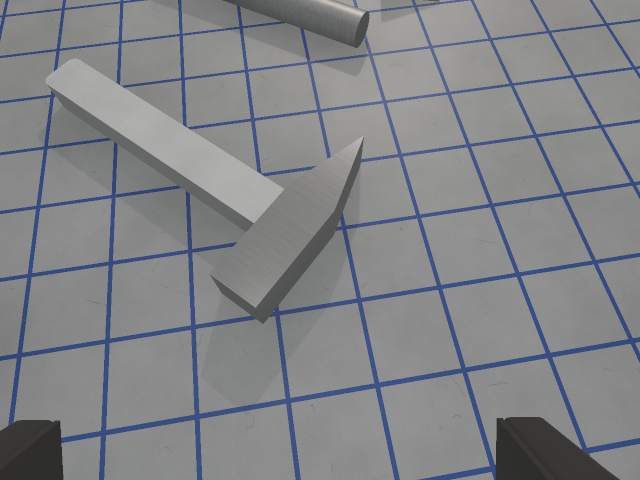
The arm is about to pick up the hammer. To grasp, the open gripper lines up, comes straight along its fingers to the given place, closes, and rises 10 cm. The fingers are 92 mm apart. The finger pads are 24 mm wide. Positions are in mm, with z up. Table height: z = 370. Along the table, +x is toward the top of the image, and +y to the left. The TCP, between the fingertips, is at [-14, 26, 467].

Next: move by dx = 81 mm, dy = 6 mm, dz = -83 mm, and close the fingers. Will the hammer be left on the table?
No

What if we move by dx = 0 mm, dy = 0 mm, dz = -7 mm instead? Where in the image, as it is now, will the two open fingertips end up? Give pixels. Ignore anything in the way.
[79, 472] and [485, 470]

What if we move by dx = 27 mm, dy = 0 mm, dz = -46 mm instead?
[156, 377] and [433, 375]

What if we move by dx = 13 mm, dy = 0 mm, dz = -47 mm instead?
[151, 423] and [437, 421]

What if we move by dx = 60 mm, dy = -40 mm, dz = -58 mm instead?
[283, 293] and [521, 291]
